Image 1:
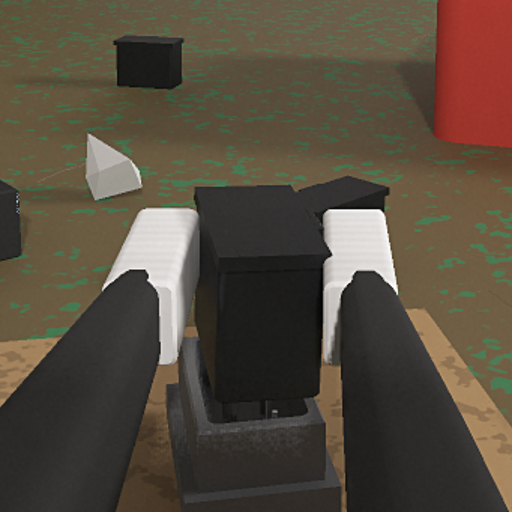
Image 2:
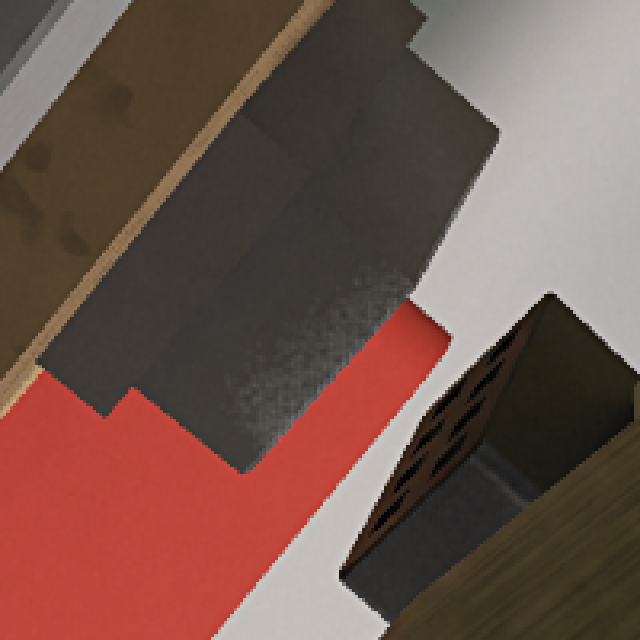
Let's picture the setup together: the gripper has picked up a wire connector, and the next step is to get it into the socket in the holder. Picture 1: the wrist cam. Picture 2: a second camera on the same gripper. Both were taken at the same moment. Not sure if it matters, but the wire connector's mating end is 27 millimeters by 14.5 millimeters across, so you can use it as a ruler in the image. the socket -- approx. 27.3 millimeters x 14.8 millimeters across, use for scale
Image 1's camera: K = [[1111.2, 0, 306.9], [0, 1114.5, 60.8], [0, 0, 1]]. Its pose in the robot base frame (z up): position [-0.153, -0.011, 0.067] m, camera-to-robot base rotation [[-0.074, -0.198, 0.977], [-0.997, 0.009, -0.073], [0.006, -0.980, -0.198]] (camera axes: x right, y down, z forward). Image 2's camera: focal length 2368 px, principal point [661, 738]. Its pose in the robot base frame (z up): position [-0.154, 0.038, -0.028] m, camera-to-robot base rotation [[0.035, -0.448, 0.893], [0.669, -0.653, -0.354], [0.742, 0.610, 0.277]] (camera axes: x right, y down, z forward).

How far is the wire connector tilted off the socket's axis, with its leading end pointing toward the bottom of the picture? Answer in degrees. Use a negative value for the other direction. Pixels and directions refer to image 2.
-2.2
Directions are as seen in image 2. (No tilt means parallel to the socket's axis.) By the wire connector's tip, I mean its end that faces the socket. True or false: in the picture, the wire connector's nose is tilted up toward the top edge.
True
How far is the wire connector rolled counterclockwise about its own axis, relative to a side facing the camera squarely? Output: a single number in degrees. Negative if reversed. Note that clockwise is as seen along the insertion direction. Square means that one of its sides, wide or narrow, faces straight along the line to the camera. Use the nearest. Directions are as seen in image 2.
26.5
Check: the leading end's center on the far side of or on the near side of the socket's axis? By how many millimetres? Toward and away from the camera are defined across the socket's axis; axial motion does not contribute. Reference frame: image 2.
9.0 mm to the near side
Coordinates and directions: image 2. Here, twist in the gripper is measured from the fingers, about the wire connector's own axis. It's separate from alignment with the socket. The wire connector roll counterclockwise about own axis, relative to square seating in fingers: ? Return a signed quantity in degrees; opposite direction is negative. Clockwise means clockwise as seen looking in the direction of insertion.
12.4
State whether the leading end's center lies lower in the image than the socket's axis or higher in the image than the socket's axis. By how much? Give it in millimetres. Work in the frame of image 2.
3.9 mm lower
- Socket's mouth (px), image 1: [246, 375]
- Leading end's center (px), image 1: [252, 355]
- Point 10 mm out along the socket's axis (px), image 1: [245, 315]
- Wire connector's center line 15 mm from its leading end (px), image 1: [256, 257]
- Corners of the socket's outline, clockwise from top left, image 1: [190, 341], [277, 333], [310, 415], [208, 425]
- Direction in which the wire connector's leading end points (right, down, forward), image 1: [-0.04, 0.98, 0.20]
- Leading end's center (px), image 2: [448, 426]
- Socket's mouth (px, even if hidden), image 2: [381, 296]
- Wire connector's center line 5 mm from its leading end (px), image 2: [502, 476]
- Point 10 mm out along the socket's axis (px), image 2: [490, 389]
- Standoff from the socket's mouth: 8.2 mm
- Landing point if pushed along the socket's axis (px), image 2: [353, 347]
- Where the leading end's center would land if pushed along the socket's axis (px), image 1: [253, 406]
